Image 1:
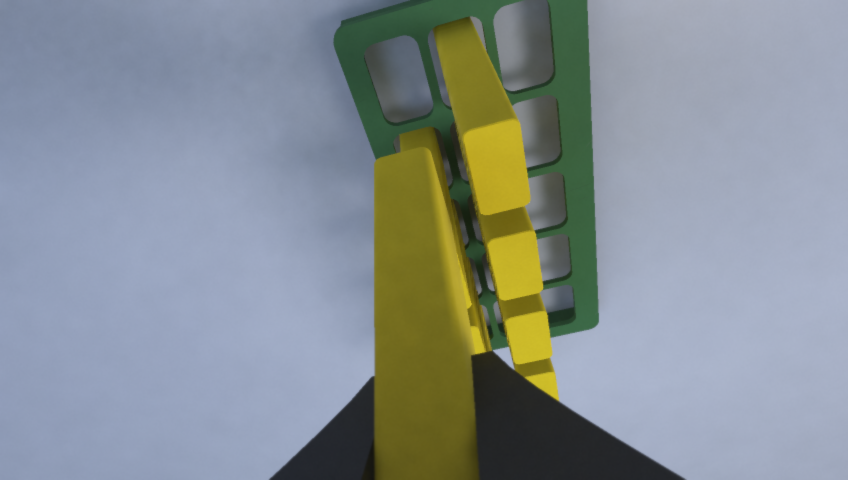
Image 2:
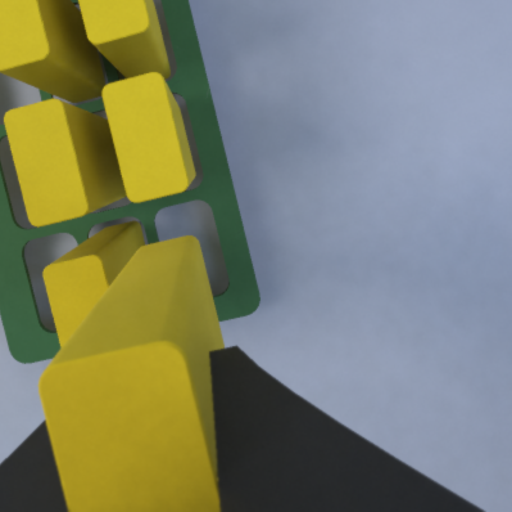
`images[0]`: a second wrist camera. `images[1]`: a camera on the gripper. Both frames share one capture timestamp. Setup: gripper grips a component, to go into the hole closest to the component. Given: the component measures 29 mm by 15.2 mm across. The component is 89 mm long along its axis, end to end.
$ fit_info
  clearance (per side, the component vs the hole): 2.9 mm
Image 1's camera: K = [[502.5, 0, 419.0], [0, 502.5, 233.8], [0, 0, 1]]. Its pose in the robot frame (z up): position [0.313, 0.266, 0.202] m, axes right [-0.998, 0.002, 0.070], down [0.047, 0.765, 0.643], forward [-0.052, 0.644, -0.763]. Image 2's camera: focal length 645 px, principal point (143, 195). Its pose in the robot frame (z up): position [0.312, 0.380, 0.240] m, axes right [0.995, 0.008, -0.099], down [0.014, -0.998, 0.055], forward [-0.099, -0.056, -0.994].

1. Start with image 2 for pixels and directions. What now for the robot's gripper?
It's lined up and straight, so guide it straight in.
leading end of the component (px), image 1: (414, 196)
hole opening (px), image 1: (400, 83)
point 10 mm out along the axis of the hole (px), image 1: (401, 94)
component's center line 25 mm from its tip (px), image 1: (421, 258)
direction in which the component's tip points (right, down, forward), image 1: [-0.07, -0.64, 0.76]
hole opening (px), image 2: (191, 252)
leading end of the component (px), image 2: (180, 300)
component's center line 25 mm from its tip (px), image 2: (174, 328)
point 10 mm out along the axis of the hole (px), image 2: (190, 256)
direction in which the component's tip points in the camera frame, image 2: [0.10, -0.06, 0.99]
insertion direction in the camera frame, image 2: [0.10, -0.06, 0.99]
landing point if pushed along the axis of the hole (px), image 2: (189, 253)
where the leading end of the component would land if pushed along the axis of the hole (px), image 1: (402, 81)
